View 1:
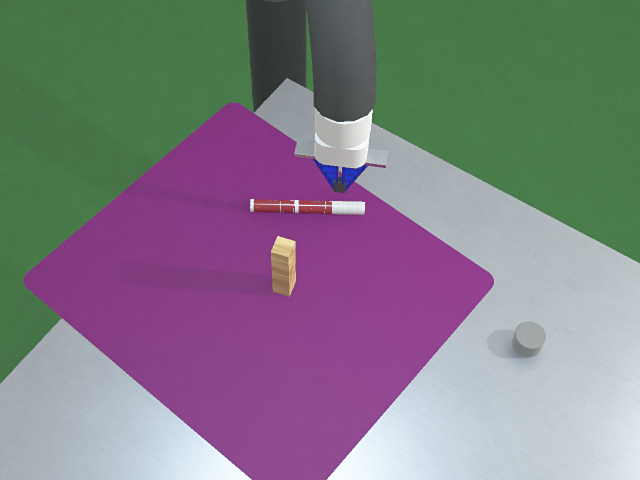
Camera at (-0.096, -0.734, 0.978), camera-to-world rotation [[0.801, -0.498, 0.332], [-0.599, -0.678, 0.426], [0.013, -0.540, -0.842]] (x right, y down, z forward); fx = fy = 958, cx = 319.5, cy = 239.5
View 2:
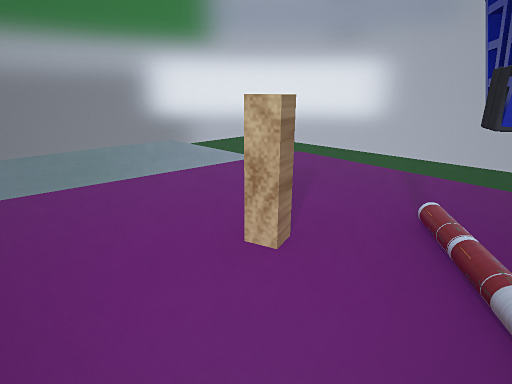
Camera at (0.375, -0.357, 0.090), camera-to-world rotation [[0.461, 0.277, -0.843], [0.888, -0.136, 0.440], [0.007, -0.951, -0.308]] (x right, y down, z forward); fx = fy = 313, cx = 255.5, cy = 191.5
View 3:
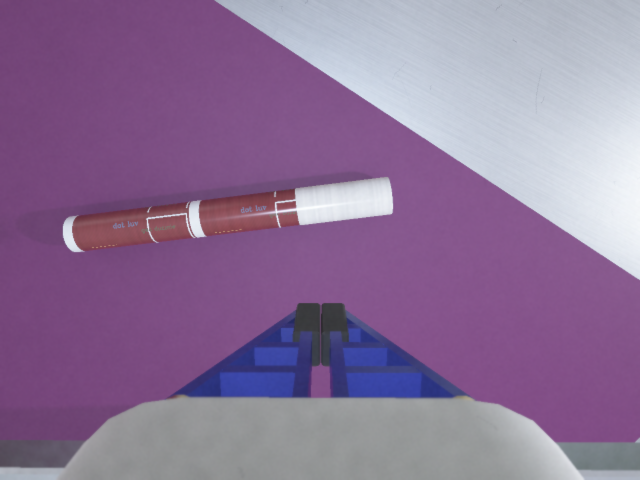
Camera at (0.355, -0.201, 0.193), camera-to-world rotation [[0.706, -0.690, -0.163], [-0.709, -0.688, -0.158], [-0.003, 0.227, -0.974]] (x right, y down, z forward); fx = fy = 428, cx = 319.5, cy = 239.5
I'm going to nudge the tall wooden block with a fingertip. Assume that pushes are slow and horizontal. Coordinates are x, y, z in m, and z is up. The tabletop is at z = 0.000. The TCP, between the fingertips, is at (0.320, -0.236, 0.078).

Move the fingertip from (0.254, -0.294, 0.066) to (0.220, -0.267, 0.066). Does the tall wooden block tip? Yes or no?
Yes
